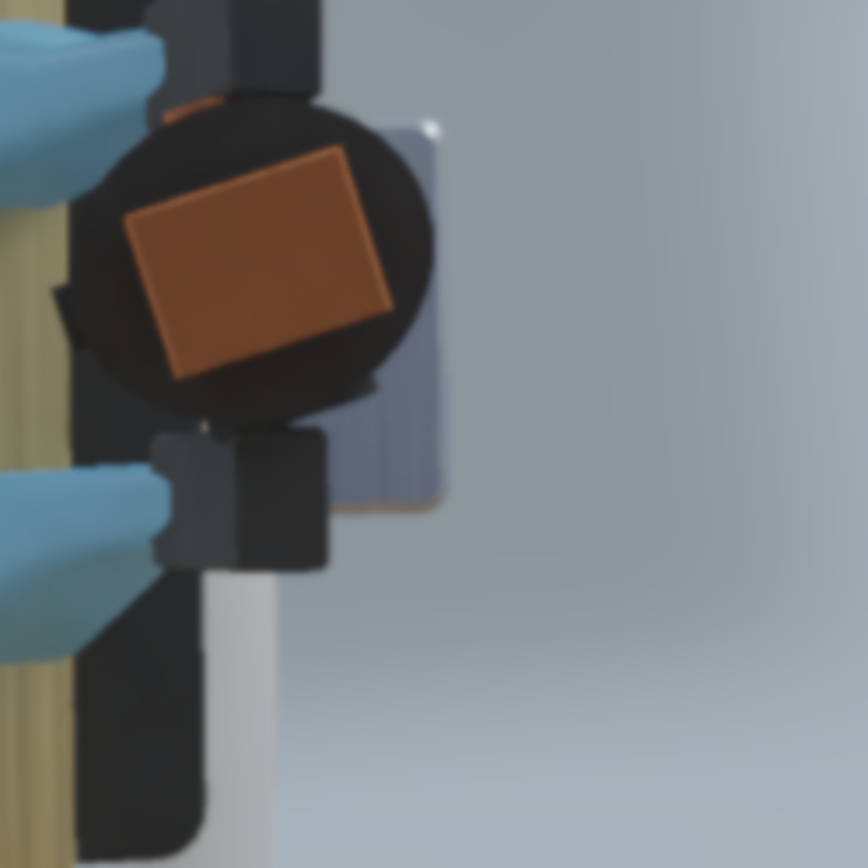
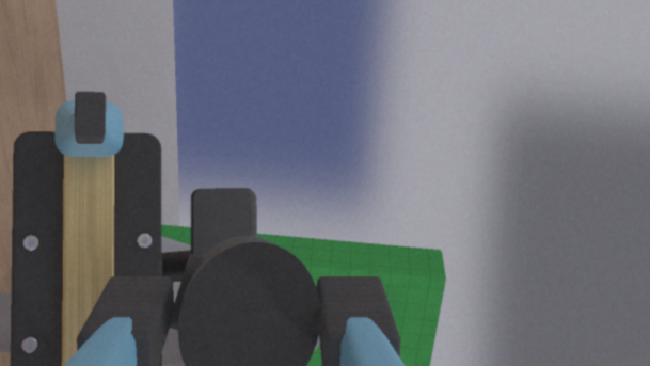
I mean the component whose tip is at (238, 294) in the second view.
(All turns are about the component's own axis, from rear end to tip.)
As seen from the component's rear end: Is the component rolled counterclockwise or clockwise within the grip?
Clockwise

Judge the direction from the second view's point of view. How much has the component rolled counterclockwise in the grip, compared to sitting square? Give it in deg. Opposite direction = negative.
-17

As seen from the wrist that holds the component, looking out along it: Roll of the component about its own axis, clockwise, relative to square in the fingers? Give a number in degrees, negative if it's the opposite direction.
17
